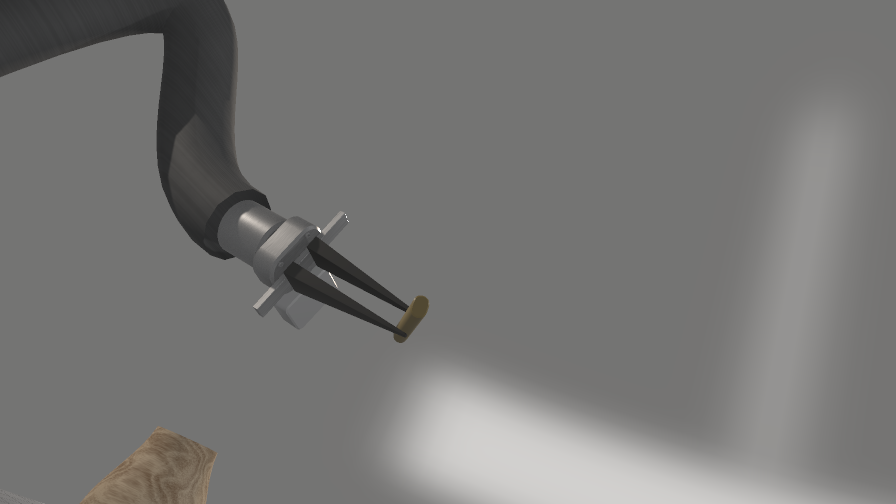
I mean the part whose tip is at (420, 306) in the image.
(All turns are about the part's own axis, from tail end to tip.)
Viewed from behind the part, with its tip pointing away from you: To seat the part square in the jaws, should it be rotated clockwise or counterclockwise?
Counterclockwise

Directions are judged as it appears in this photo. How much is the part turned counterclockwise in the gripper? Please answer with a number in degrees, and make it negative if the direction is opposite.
18

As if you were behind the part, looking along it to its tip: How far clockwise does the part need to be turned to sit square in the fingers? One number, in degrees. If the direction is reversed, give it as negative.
-18
